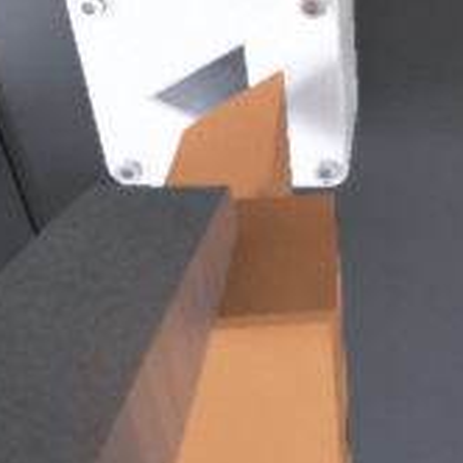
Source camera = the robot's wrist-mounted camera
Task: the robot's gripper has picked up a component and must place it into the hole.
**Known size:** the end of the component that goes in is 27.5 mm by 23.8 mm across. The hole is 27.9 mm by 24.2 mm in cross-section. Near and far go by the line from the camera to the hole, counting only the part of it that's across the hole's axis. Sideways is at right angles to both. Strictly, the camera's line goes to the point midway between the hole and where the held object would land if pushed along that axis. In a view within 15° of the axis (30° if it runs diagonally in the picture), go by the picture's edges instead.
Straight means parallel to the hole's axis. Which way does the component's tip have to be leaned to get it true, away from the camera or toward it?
Toward
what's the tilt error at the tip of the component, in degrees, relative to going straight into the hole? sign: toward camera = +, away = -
-9°
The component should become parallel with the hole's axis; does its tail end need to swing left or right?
Left
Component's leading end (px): x=253, y=125
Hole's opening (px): x=217, y=98
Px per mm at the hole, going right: 4.3
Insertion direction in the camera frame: [0.02, -0.55, 0.83]
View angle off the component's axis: 24°
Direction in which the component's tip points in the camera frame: [-0.09, -0.45, 0.89]
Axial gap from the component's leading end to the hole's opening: 9.9 mm
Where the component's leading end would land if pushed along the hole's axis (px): x=260, y=104
